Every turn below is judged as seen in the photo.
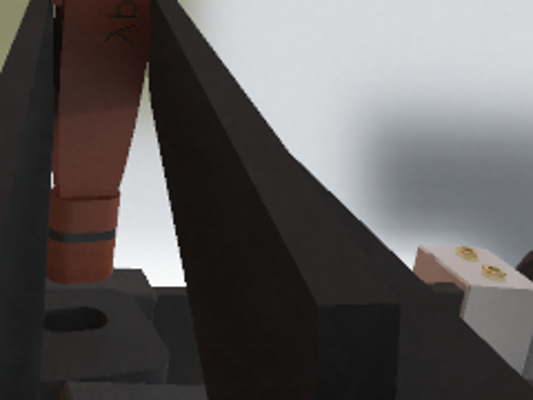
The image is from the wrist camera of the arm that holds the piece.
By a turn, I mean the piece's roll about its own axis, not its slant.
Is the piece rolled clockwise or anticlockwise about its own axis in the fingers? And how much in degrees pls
anticlockwise, 17.4°
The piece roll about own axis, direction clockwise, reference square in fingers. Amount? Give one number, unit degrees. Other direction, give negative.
-17.4
